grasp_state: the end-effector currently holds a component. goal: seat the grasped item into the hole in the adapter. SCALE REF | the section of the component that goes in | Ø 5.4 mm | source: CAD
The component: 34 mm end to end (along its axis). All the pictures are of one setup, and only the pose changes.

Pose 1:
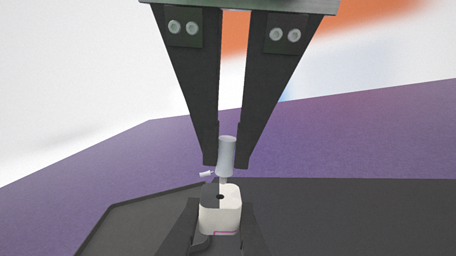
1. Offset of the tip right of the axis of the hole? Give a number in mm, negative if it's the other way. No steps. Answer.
1.1
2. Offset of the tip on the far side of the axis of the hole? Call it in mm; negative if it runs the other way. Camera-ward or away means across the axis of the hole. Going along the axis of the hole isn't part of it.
4.1
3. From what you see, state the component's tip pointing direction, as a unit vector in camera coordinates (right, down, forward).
[-0.11, 0.95, 0.28]

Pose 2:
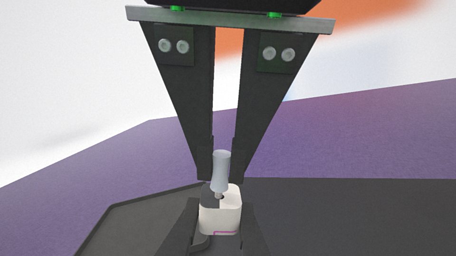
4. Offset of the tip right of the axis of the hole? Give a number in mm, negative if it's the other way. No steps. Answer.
-1.2
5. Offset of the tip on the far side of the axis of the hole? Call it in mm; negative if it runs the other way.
-0.6
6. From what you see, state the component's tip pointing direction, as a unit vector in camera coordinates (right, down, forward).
[-0.08, 0.94, 0.32]

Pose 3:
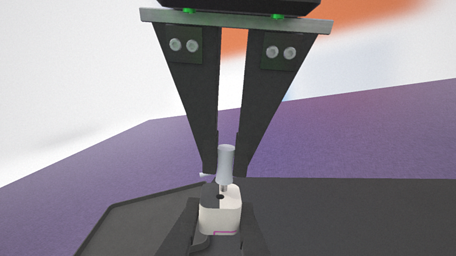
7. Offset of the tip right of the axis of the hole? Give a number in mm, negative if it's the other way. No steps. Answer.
2.1
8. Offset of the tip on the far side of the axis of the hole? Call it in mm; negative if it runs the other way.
5.7
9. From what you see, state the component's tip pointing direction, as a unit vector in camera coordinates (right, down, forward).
[-0.06, 0.96, 0.28]

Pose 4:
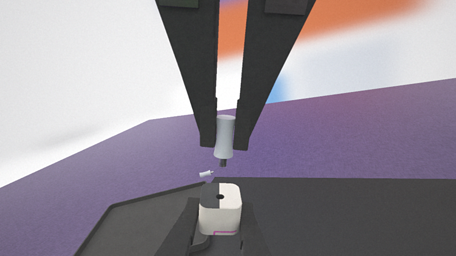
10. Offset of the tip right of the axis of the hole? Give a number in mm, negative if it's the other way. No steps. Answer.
0.0
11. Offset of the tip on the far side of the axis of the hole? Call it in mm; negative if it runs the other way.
0.0
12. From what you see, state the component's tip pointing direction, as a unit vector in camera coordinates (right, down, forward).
[-0.08, 0.96, 0.28]
